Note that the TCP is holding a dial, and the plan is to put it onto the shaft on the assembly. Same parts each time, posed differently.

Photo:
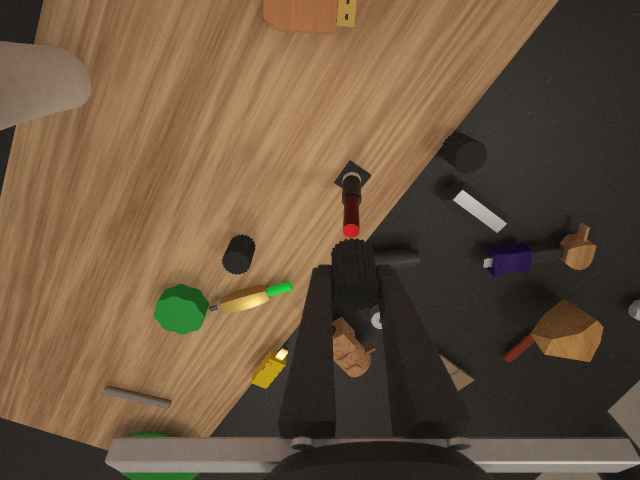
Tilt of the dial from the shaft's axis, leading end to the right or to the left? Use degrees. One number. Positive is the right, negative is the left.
-4
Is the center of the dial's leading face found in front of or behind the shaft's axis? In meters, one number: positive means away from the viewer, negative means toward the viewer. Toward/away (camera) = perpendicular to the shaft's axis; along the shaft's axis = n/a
-0.0056
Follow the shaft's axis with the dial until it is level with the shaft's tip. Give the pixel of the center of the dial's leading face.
(352, 220)

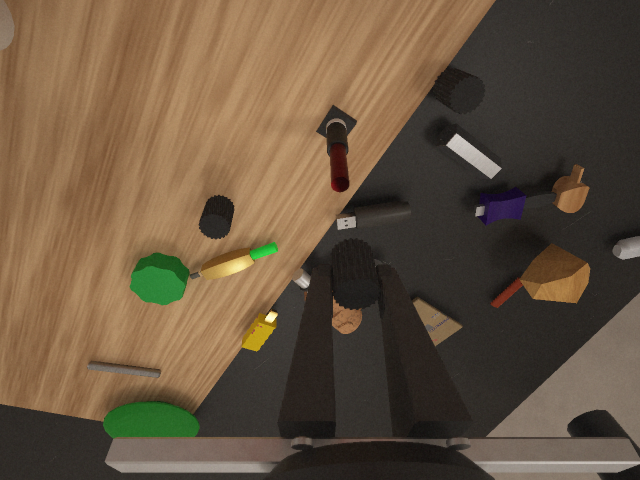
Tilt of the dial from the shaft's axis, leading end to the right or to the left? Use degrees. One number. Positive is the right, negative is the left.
-2
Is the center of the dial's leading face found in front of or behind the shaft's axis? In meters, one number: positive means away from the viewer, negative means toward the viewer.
+0.0174
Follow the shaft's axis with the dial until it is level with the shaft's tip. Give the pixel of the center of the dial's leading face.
(347, 215)

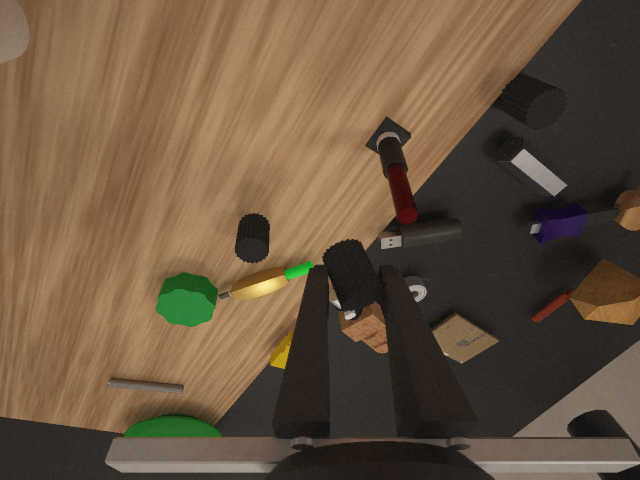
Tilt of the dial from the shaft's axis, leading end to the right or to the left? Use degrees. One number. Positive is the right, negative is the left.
-16
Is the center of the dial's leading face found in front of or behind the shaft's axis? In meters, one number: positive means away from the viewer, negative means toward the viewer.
+0.0106
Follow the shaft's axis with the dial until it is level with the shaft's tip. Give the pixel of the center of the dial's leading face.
(341, 245)

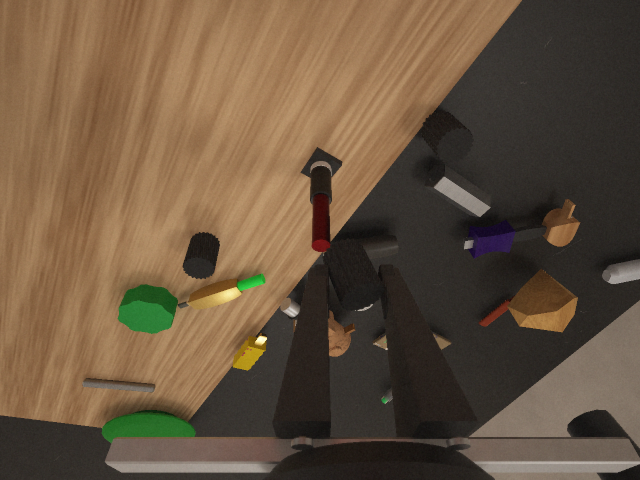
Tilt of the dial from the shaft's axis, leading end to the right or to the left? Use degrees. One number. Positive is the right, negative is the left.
-17
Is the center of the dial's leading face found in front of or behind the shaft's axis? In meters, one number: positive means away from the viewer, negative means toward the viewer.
-0.0014
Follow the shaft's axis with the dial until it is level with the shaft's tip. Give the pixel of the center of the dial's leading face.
(342, 243)

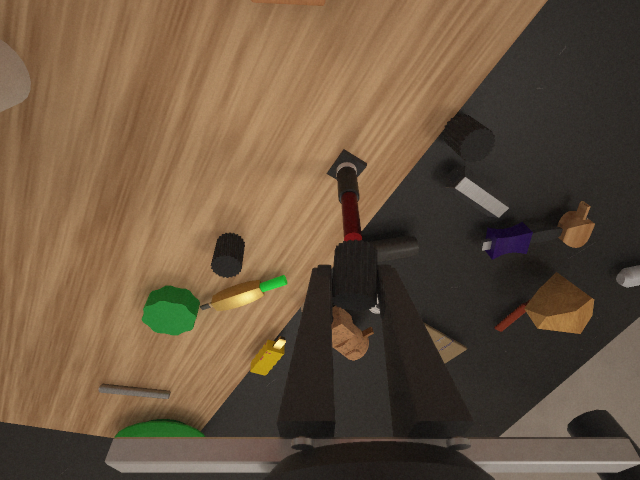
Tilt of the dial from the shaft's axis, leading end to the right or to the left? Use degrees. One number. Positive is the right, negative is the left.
+7
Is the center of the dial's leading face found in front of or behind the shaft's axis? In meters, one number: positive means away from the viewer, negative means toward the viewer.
-0.0047
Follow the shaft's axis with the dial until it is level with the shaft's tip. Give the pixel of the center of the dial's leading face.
(354, 231)

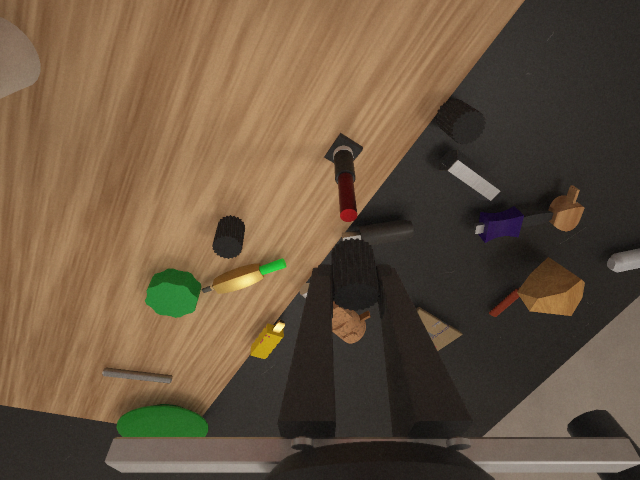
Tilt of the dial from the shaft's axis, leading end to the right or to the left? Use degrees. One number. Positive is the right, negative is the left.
0
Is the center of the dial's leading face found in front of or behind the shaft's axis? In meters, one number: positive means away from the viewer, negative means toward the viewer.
0.0000
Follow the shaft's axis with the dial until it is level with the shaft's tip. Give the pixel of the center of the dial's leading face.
(348, 215)

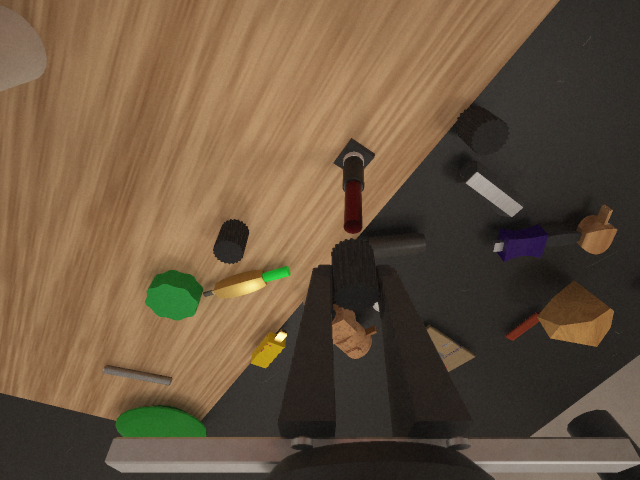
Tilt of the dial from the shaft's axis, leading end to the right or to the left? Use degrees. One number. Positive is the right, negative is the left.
-4
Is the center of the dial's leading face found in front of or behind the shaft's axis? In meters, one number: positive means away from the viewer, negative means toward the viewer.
+0.0039
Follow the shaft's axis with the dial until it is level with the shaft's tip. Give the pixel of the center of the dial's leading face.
(352, 233)

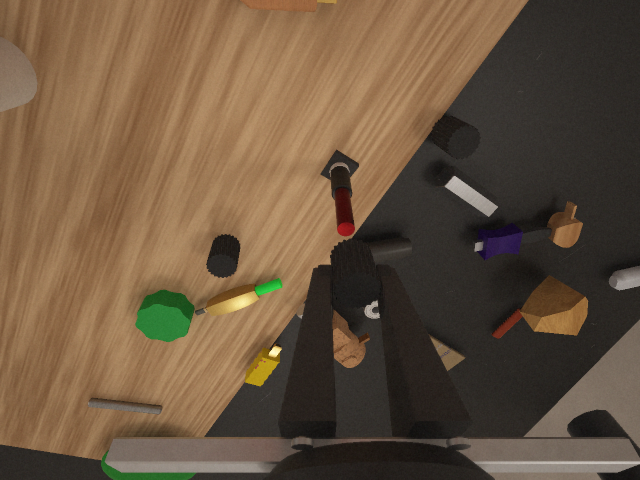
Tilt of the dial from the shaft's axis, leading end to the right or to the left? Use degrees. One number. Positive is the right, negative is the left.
-2
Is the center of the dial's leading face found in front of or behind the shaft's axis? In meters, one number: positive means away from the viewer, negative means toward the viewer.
+0.0011
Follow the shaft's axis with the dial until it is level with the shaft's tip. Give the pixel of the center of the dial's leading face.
(347, 231)
